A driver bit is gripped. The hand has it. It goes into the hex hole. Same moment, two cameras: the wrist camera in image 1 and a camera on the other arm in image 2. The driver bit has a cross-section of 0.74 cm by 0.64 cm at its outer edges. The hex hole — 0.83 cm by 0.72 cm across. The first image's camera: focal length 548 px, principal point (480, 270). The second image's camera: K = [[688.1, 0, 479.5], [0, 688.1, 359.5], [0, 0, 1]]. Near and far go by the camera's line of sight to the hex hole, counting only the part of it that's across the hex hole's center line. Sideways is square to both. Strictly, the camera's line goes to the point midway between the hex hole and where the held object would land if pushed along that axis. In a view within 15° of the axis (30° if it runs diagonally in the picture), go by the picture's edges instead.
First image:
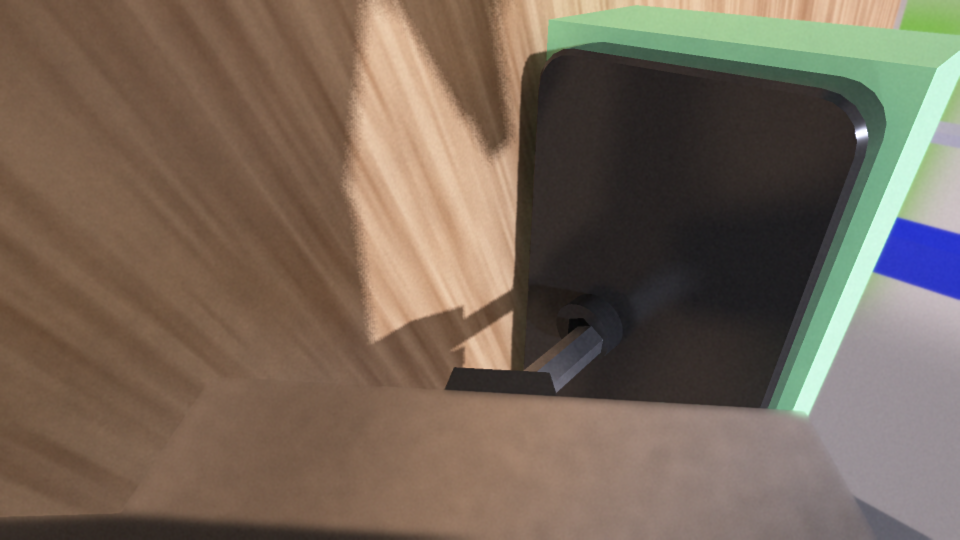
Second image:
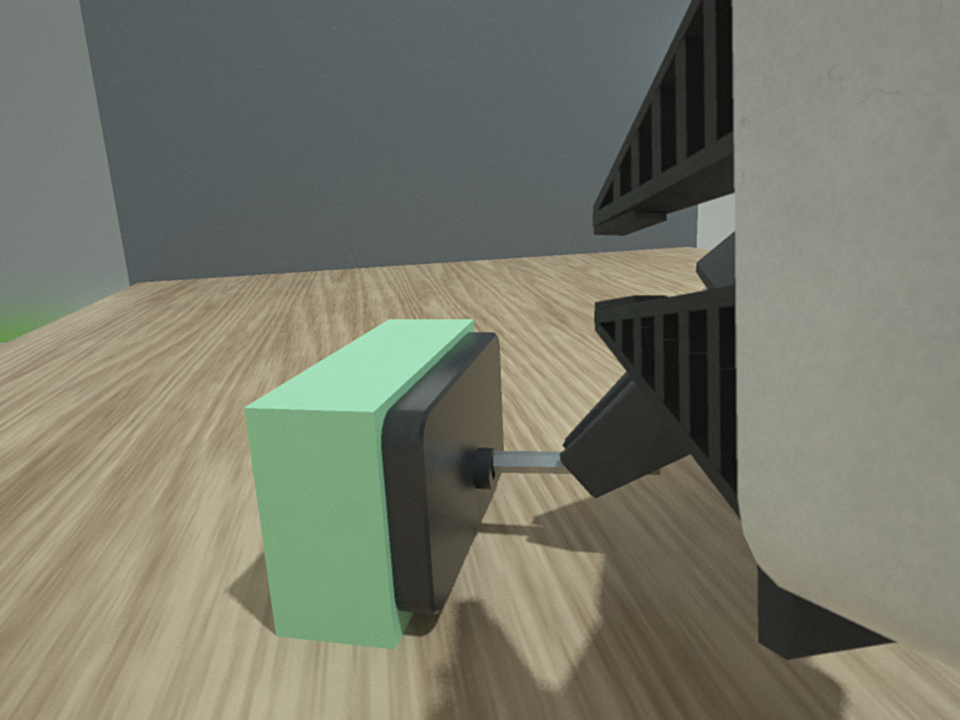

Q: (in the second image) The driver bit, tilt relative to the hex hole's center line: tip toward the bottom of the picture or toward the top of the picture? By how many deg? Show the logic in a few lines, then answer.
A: Tip at (494, 461)
20 mm back along its center line: (553, 462)
If it were straight, that would be at (553, 464)
The difference has a component of 2.1 px toward the top of the picture
At about 3.05 px/mm, that's 2.1 / 3.05 = 0.7 mm
Its tail end leans asin(0.7 / 20) = 2° that way, so its tip points toward the bottom of the picture
Answer: down, 2°
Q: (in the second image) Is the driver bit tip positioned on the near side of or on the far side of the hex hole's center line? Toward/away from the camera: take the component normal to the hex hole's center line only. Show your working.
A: The second image: tip at (494, 461), hex hole at (493, 468)
The first image: tip at (590, 338), hex hole at (581, 332)
Let g be the gap along the axis, d the offset away from the second image's camera, and s the offset downward in the second image
s ≈ -2.3 mm
In the second image it looks 0.0 mm out along the axis: 0.98 g + 0.2 d = 0.0
In the first image it looks -0.8 mm out along the axis: 0.74 g + 0.66 d + 0.11 s = -0.8
Solving: g = 0.2 mm, d = -1.1 mm
Answer: near side
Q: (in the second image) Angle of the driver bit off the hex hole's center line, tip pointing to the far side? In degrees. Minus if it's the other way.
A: 1
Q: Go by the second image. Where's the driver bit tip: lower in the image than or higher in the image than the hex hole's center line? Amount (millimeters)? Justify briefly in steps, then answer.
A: Tip at (494, 461), hex hole at (493, 468)
Gap along the axis ≈ 0.3 mm
Pushed straight in, it lands at (493, 461)
Its miss has a component of 7.0 px toward the top of the picture
Scale that way ≈ 2.99 px/mm
Offset = 7.0 / 2.99 = 2.3 mm
Answer: higher, 2.3 mm
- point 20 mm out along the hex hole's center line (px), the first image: (522, 377)
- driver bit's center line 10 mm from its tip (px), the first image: (564, 360)
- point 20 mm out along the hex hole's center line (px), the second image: (552, 471)
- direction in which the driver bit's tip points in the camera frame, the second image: [-0.97, 0.02, 0.23]
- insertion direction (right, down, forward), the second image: [-0.98, -0.01, 0.22]
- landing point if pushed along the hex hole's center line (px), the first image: (591, 337)
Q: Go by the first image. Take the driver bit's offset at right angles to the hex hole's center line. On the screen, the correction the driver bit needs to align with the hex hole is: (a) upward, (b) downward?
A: (a) upward
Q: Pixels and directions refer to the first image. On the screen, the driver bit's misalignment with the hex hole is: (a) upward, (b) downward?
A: (b) downward
